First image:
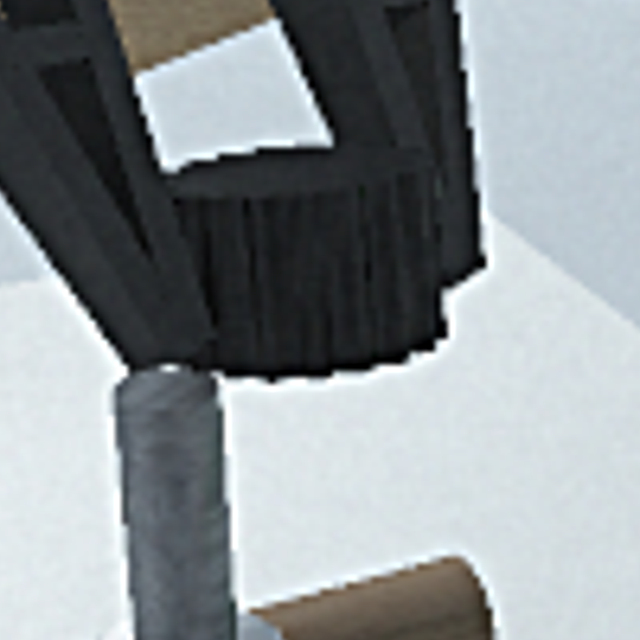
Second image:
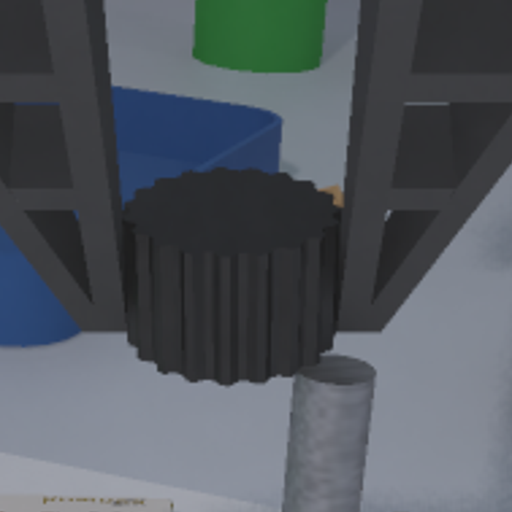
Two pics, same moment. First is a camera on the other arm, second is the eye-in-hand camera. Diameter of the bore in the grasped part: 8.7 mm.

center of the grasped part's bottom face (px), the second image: x=231, y=334
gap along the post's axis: 0.002 m
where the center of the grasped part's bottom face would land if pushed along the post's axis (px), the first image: x=309, y=364
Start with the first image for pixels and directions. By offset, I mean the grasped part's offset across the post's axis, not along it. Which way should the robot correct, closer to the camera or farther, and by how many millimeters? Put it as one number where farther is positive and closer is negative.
-3 mm
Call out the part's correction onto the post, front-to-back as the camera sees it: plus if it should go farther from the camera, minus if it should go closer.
-3 mm
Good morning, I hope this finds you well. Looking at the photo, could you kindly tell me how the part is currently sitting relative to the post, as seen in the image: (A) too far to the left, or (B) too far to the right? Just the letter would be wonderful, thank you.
B
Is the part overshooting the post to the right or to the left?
right
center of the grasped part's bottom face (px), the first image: x=308, y=343
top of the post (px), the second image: x=335, y=369
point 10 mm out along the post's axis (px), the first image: x=156, y=266
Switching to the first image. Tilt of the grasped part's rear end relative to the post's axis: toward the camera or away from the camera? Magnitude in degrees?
away, 8°
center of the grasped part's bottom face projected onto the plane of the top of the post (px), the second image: x=230, y=349
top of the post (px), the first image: x=166, y=388
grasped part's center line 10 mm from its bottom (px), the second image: x=231, y=245
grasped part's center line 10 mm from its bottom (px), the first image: x=297, y=217
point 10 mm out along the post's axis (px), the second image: x=345, y=275
